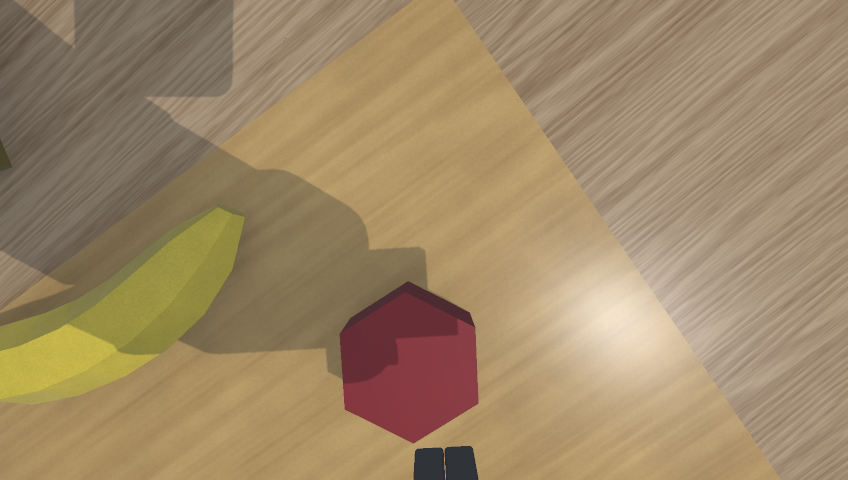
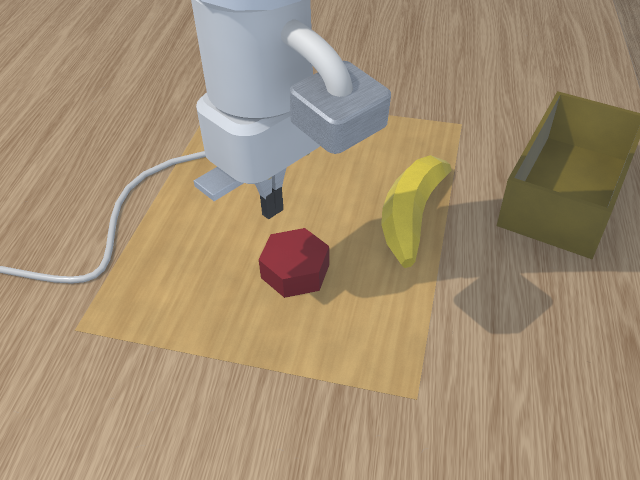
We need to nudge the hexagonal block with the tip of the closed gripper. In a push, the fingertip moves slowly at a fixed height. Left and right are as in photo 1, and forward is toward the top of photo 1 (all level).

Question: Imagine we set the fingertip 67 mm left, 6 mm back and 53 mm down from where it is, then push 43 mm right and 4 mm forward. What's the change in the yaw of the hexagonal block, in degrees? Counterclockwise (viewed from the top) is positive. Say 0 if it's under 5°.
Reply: 10
